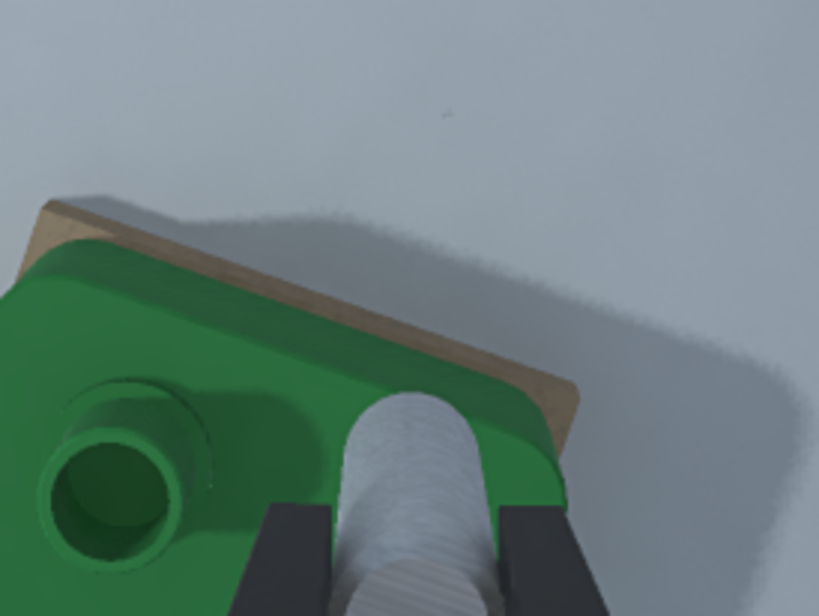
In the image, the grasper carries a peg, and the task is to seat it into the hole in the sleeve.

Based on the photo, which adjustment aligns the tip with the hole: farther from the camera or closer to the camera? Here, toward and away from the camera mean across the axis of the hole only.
Farther

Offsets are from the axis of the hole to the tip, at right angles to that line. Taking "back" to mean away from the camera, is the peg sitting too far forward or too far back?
too far forward

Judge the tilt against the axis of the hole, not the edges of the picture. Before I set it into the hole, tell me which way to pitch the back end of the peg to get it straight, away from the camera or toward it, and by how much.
Away from the camera by 2°

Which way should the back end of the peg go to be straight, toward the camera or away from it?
Away from the camera, by 2°.
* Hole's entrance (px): (110, 502)
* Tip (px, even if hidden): (411, 457)
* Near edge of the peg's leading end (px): (424, 404)
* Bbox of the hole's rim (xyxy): [50, 442, 169, 561]
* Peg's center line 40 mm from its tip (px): (416, 610)
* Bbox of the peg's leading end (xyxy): [357, 402, 465, 512]
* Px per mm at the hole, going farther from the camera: 8.3
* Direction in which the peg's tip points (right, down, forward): [0.02, 0.04, 1.00]
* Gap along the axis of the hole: 26.4 mm
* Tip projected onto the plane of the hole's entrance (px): (409, 380)
